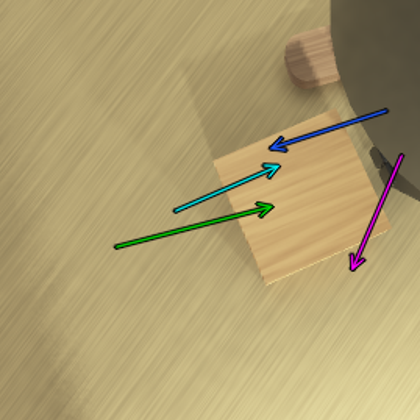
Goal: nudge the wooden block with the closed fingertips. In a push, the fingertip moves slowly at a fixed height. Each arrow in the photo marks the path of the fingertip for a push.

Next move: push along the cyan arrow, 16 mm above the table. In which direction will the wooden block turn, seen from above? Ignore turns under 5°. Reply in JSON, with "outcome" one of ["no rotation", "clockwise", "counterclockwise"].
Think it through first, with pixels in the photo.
The push goes from (175, 210) to (278, 166).
In the photo, it goes mostly right.
The center of mass is at (298, 202).
The push's line passes above the center of mass.
Pushing right, above the center of mass, turns it clockwise.
Answer: {"outcome": "clockwise"}
